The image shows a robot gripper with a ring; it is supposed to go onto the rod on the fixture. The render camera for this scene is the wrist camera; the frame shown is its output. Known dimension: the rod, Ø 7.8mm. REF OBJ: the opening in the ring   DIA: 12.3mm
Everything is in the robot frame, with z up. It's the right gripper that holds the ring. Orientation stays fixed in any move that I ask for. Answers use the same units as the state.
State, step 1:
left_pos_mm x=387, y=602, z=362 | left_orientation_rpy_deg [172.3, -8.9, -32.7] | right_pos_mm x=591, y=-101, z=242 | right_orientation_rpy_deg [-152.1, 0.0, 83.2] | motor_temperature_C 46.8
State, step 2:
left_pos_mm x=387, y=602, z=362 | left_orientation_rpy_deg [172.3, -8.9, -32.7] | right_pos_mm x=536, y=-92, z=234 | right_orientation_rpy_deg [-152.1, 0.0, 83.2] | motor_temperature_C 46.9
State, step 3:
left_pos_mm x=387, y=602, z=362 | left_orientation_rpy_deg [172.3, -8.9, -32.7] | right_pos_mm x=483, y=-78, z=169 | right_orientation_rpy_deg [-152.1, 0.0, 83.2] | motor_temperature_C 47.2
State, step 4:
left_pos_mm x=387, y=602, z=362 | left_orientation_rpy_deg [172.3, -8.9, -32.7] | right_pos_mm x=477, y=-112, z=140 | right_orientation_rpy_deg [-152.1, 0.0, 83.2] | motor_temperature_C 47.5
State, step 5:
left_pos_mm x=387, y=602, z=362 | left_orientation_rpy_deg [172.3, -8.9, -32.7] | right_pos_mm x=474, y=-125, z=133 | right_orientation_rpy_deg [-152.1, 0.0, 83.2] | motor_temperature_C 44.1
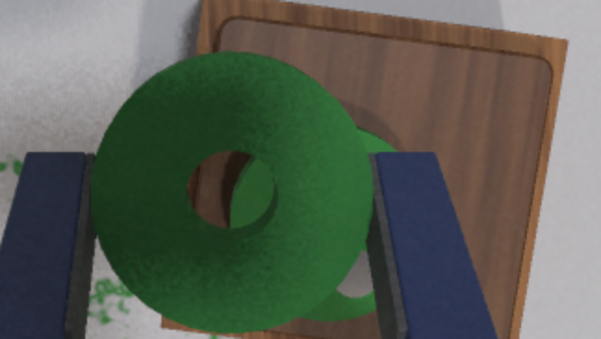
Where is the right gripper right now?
x=474, y=-125, z=133
